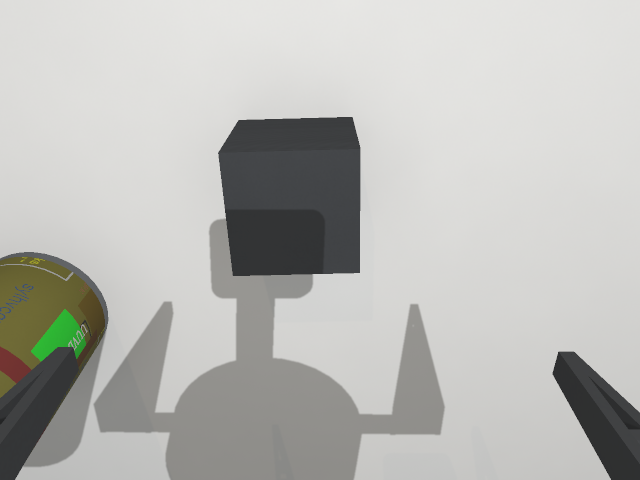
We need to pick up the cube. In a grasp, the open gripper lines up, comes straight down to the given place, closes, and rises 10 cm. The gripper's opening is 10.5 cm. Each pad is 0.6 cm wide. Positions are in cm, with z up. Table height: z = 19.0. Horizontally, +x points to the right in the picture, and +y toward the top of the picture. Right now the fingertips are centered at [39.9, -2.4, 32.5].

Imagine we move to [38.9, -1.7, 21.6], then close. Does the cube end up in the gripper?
Yes
